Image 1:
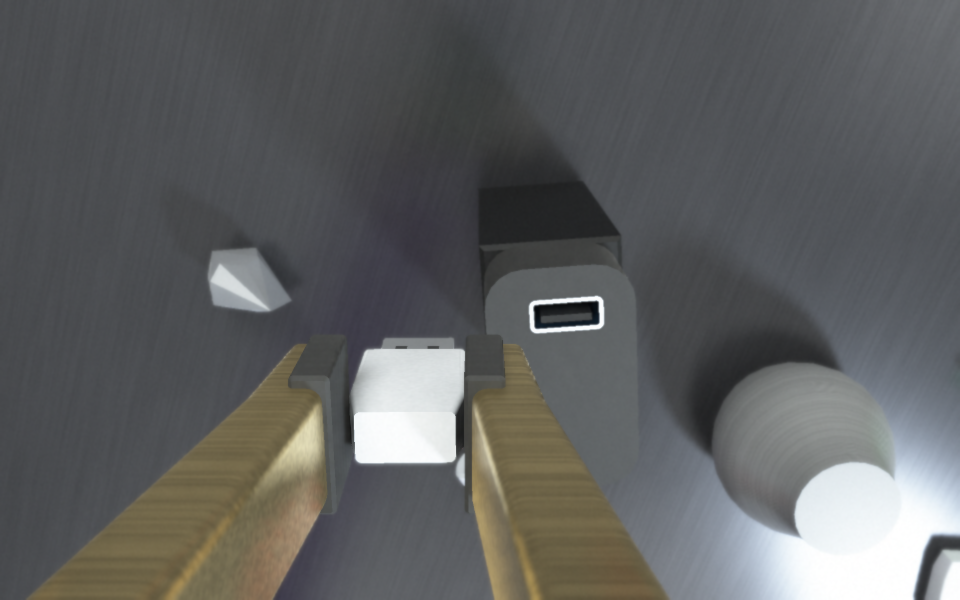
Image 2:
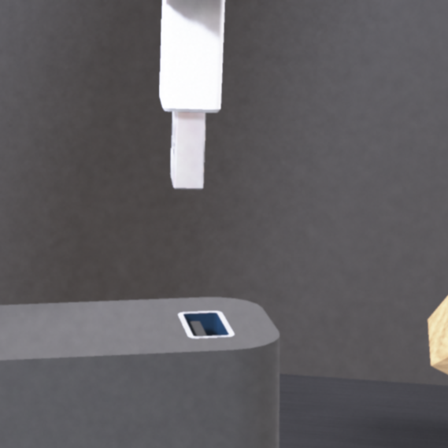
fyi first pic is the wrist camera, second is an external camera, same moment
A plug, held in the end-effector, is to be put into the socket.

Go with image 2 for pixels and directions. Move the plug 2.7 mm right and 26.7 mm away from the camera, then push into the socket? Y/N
No. That move goes the wrong way. Tilt the plug's rear end 2° left, pivoting on its tip. Roll it 4° counterclockwise, as seen from its rear end. Shift the plug 2.7 mm right and 26.7 mm towards the camera. Then push it straight in.
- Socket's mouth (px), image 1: [566, 314]
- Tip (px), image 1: [419, 349]
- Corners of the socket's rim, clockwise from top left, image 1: [532, 304], [599, 299], [600, 324], [534, 329]
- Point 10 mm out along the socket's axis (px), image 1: [572, 332]
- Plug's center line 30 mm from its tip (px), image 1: [408, 417]
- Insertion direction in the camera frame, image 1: [0.00, -0.30, 0.95]
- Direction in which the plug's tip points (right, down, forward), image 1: [-0.02, -0.26, 0.97]
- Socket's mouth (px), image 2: [205, 324]
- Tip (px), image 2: [186, 182]
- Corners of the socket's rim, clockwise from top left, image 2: [182, 313], [216, 312], [229, 335], [193, 337]
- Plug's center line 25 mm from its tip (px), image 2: [191, 20]
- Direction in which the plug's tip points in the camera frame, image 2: [-0.04, 0.98, 0.21]
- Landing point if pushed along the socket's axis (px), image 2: [187, 279]
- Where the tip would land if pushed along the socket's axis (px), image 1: [424, 321]
